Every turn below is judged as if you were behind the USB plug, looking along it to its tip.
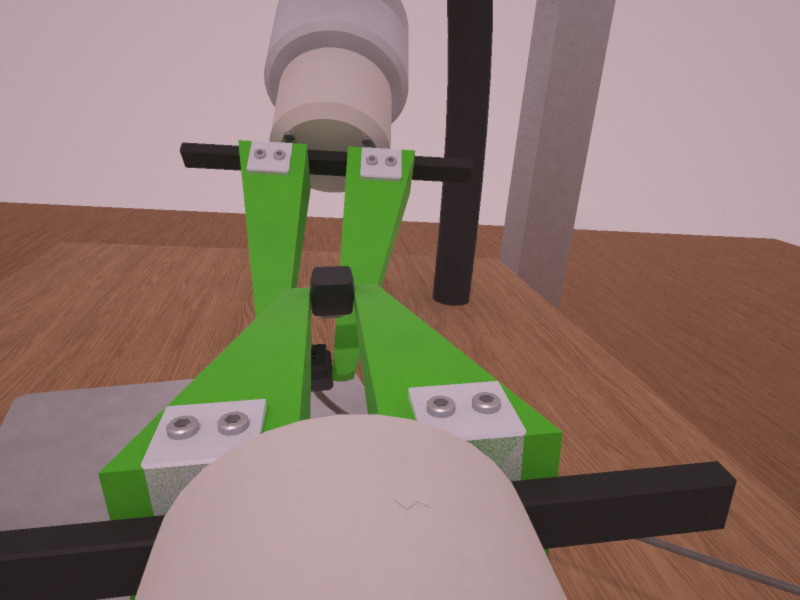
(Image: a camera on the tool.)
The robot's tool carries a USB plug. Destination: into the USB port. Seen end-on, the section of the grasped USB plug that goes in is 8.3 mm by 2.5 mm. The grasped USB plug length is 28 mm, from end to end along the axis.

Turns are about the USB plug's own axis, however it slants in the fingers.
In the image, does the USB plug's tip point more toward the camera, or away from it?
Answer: away
